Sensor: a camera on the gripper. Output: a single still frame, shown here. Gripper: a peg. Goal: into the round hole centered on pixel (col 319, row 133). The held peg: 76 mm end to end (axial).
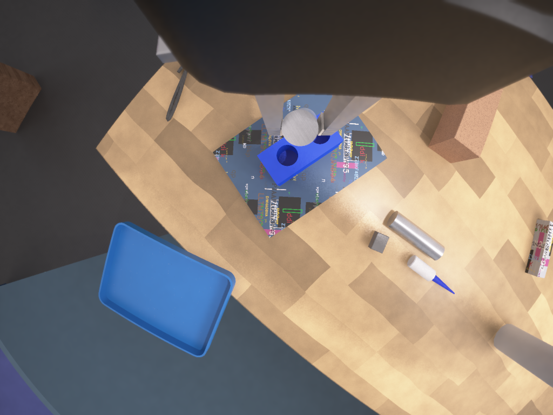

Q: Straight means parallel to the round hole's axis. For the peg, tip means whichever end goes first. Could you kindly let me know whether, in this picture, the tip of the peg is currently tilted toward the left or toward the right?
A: The tip is tilted toward the right.

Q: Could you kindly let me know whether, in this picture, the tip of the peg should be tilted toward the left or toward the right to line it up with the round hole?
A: The tip should be tilted toward the left.

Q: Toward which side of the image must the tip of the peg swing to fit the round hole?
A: Left

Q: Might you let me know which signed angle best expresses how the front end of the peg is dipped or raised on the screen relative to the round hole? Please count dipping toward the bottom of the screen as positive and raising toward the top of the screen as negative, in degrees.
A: -17.9°

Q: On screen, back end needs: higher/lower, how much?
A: Higher, 17.9°

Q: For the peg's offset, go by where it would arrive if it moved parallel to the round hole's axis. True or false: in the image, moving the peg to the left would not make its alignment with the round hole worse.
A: False

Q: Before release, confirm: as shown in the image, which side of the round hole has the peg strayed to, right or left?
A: Left

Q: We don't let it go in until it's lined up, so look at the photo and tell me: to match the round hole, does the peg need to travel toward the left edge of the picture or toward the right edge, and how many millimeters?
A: Toward the right edge, 16.1 mm
